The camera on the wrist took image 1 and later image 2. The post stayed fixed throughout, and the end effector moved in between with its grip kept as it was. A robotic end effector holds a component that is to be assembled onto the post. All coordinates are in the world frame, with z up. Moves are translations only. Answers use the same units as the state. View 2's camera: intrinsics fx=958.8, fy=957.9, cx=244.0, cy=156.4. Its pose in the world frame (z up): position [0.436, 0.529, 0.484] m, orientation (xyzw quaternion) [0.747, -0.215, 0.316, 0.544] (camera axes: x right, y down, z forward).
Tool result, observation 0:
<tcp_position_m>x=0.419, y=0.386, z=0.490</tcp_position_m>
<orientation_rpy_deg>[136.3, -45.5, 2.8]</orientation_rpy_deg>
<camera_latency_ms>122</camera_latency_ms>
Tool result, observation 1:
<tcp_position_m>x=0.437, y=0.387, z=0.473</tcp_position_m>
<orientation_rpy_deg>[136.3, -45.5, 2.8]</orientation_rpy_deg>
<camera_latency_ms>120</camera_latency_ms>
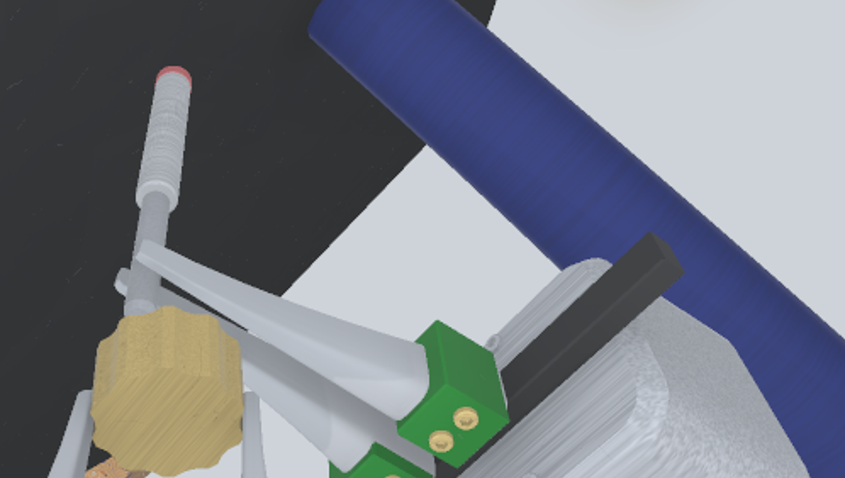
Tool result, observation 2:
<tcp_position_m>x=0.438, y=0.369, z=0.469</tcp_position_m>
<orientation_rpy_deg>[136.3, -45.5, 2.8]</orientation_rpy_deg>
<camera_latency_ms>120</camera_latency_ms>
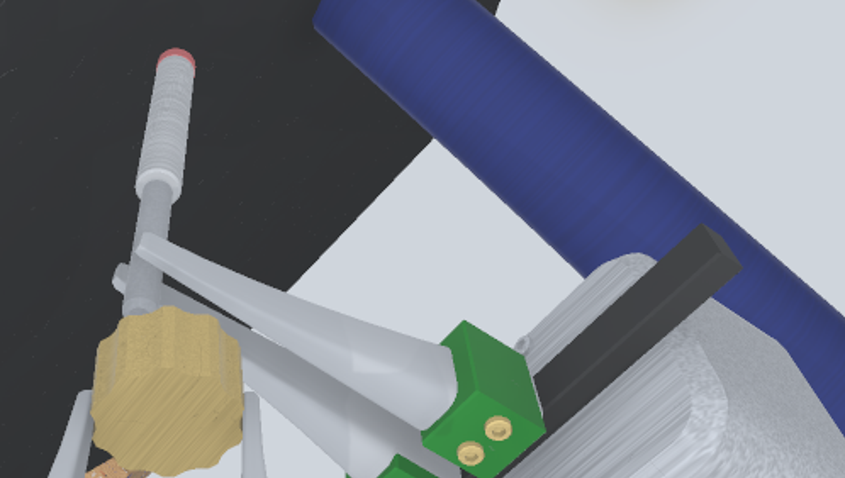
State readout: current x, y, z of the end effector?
x=0.438, y=0.369, z=0.469

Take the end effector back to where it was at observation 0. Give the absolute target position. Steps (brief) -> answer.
Now at x=0.438, y=0.369, z=0.469
Move by x=-0.019, y=0.017, z=0.021
x: 0.438 - 0.019 = 0.419
y: 0.369 + 0.017 = 0.386
z: 0.469 + 0.021 = 0.490
=> x=0.419, y=0.386, z=0.490

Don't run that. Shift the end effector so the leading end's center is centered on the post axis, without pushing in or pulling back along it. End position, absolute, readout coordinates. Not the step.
x=0.434, y=0.369, z=0.464

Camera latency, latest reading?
120 ms
